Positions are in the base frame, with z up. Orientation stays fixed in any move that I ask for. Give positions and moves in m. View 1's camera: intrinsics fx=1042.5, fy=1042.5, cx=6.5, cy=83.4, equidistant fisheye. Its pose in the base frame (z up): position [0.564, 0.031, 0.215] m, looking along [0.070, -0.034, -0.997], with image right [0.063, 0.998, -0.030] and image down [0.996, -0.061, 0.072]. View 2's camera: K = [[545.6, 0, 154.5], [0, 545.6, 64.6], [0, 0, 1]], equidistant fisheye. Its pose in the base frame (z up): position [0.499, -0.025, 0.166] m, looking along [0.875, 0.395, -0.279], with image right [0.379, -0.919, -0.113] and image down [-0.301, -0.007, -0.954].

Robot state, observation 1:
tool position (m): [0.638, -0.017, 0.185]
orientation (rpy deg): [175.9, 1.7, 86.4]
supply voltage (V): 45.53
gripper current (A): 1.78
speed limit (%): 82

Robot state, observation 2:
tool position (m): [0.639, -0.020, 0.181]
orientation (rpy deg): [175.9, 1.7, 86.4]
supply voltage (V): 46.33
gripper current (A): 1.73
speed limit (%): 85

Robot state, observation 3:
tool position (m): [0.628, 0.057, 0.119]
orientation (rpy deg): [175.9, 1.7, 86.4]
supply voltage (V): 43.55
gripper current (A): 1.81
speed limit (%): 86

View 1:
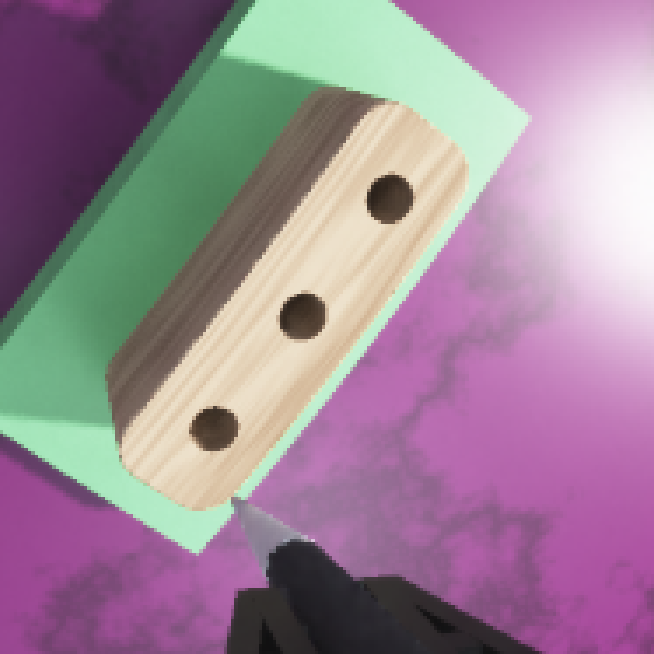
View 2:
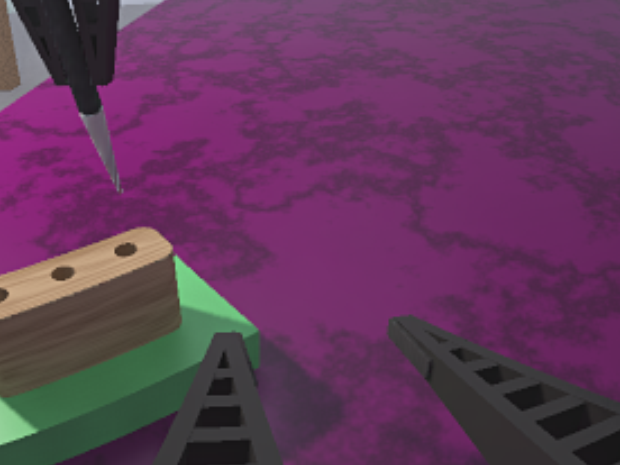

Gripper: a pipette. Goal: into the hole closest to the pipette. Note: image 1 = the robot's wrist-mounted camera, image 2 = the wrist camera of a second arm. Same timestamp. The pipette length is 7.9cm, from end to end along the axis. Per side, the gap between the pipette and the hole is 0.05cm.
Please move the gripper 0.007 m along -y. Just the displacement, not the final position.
[0.000, -0.007, 0.000]
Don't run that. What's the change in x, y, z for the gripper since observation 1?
[-0.010, 0.074, -0.066]
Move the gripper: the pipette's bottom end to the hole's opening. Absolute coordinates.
[0.626, 0.057, 0.097]
